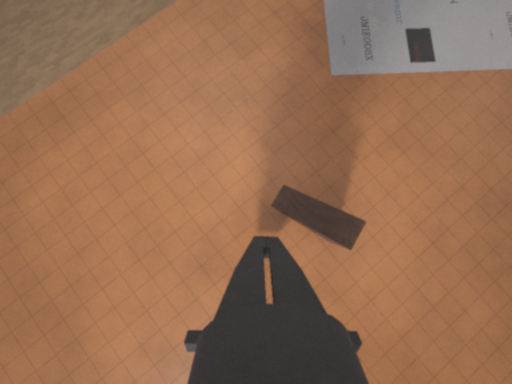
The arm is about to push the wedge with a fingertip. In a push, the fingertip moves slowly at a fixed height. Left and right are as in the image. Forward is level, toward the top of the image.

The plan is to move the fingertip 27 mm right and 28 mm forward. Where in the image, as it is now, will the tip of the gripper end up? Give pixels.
(294, 209)

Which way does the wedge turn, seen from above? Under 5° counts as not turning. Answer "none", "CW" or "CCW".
CW
